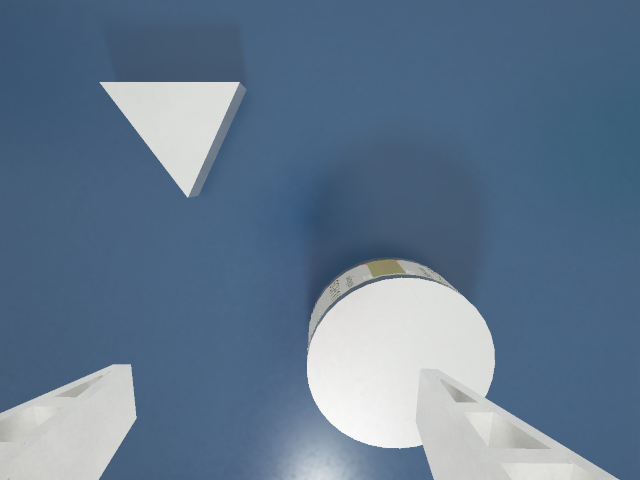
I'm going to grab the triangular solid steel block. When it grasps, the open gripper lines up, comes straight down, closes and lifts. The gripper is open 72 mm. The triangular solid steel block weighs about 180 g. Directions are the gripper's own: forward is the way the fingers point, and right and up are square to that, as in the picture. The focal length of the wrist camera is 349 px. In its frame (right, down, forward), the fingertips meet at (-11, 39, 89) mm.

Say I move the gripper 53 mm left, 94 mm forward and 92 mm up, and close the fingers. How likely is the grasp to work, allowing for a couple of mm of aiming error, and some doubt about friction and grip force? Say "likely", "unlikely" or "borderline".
likely

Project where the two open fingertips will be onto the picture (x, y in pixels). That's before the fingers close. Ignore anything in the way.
(106, 84) and (262, 87)

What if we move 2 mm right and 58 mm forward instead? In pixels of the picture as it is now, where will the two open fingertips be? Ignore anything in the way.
(210, 304) and (383, 306)

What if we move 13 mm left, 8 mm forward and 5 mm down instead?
(104, 388) and (362, 391)
